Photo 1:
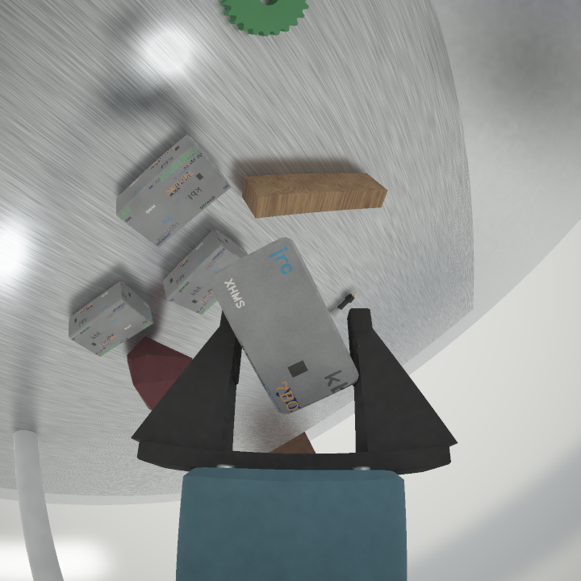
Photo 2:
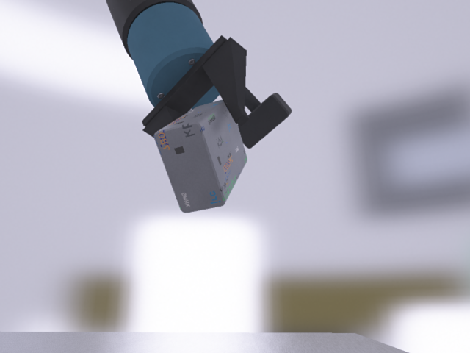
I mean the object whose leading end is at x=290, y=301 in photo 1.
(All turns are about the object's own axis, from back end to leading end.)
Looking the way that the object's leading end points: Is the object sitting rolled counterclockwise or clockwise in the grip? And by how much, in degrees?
Counterclockwise, 27 degrees
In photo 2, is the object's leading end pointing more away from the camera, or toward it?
Toward
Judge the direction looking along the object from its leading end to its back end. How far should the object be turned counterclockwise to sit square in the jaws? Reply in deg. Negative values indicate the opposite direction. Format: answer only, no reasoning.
+27
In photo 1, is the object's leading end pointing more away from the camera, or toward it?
Away
